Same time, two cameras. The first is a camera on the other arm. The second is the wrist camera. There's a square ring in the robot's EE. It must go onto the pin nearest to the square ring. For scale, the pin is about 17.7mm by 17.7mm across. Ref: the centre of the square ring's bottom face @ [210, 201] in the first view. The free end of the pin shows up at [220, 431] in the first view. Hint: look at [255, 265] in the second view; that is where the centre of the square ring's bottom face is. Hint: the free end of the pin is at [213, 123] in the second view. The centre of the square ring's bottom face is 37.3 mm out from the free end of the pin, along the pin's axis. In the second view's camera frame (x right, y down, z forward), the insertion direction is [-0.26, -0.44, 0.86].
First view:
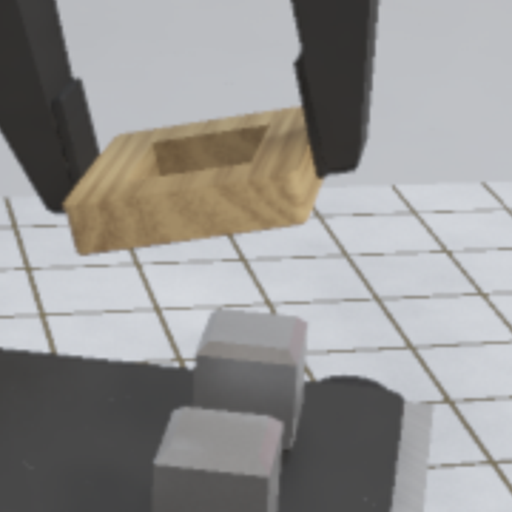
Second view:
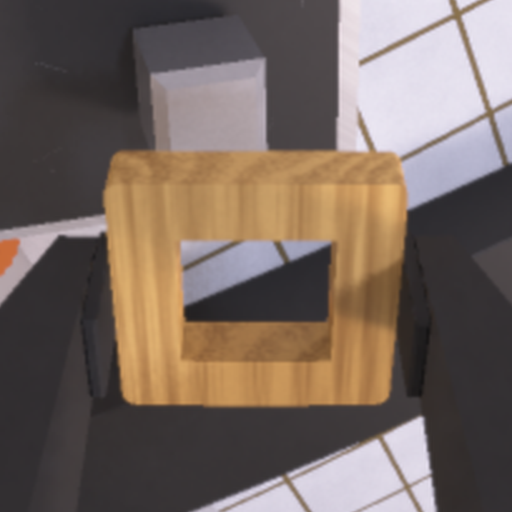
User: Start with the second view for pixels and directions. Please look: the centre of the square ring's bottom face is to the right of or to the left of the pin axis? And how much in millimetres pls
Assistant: 2.8 mm left

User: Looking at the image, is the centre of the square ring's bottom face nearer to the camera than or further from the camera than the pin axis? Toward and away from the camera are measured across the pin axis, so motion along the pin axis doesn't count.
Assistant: nearer

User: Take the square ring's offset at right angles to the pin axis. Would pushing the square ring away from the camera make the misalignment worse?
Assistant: No

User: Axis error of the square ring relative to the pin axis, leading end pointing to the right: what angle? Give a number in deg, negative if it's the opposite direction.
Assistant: 14

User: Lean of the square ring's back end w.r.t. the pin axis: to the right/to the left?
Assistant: left

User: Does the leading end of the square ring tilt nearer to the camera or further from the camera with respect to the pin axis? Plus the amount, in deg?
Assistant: 6 degrees further

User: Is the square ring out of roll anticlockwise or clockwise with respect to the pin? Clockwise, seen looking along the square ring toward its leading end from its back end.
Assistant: clockwise

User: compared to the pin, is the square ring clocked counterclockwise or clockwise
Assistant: clockwise
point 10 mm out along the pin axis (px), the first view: [223, 374]
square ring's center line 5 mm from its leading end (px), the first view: [203, 169]
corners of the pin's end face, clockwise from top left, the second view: [166, 90], [255, 77], [257, 153], [172, 167]
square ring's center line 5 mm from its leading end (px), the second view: [255, 290]
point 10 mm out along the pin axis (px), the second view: [229, 156]
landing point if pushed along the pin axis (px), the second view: [192, 120]
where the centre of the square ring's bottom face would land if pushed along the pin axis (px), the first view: [200, 426]

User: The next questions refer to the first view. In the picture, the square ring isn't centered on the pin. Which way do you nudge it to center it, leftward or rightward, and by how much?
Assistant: Rightward, 3.1 mm
